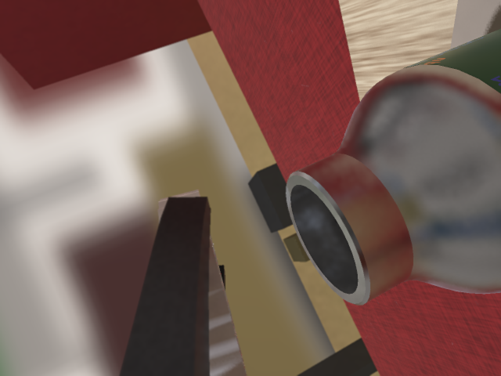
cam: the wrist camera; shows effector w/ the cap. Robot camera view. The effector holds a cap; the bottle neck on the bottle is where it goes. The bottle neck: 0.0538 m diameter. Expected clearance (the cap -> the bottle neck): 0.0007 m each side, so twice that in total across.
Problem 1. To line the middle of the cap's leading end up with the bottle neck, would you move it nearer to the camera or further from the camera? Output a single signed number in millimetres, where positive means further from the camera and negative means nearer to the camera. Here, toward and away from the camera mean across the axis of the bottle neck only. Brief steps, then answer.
Leading end at (222, 282), bottle neck at (320, 238)
Gap along the axis ≈ 40.3 mm
Pushed straight on, it lands at (332, 227)
Its miss has a component of 16.2 px nearer to the camera
Scale that way ≈ 0.99 px/mm
Offset = 16.2 / 0.99 = 16.4 mm
Answer: +16.4
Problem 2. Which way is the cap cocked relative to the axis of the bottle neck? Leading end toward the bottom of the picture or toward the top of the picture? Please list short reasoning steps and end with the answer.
Leading end at (222, 282)
10 mm back along its center line: (190, 291)
If it were straight, that would be at (192, 297)
The difference has a component of 5.9 px toward the top of the picture
At about 3.36 px/mm, that's 5.9 / 3.36 = 1.8 mm
Its rear end leans asin(1.8 / 10) = 10° that way, so its leading end points toward the bottom of the picture
Answer: down
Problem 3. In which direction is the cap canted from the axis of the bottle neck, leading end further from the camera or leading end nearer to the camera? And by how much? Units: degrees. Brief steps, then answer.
If it were straight, the cap would be seen about 87° from end-on
It's seen about 90° from end-on
Its rear end leans 90 - 87 = 3° further from the camera, so its leading end points nearer to the camera
Answer: nearer, 3°
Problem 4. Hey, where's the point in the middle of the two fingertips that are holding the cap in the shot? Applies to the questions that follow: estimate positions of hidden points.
(205, 243)
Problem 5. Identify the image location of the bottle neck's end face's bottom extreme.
(354, 303)
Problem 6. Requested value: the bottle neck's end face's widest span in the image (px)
143 px
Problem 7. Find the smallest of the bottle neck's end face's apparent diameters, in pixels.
47 px
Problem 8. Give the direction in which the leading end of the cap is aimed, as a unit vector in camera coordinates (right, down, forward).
[0.96, -0.25, 0.13]
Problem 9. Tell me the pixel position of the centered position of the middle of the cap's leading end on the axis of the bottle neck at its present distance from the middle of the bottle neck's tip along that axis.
(222, 288)
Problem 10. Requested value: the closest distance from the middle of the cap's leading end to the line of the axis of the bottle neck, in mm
16.5 mm
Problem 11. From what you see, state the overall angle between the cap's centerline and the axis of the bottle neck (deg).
11°
